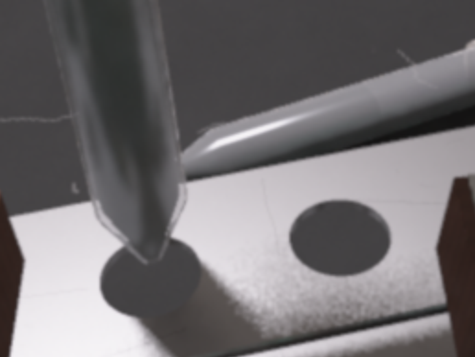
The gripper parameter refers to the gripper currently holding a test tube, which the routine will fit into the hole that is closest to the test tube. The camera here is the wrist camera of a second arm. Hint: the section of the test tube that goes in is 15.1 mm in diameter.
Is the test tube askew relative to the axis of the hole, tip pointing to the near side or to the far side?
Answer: Far side
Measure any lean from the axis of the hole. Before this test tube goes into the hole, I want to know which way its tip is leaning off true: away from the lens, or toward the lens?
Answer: Away from the lens
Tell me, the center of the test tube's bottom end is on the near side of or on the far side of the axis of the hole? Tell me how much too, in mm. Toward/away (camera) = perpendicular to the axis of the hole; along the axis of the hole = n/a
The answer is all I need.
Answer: Far side, 0.6 mm
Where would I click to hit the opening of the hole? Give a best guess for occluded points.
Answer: (150, 274)
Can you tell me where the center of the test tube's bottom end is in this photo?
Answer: (151, 255)
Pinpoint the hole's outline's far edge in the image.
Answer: (142, 237)
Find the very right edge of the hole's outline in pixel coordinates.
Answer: (200, 262)
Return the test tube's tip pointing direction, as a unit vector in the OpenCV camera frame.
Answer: [0.09, 0.82, 0.56]
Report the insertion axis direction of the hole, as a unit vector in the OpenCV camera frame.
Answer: [0.10, 0.84, 0.53]
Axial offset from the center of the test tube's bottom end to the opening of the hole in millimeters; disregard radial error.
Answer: 3.9 mm
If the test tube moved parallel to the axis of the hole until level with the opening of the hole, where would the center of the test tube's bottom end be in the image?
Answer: (154, 271)
